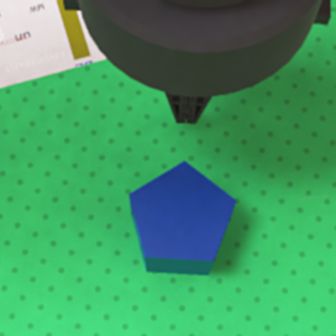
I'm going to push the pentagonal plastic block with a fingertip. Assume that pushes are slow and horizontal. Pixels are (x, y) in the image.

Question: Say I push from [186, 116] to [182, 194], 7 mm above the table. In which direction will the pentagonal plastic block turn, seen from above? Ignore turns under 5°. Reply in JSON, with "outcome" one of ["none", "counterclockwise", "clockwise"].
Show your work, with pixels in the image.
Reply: In the image, it goes mostly down.
The center of mass is at [180, 223]. Projected to the push's height, it's at [180, 228].
The push's line passes through the center of mass.
Pushing down, through the center of mass, slides it with almost no turn.
Answer: {"outcome": "none"}
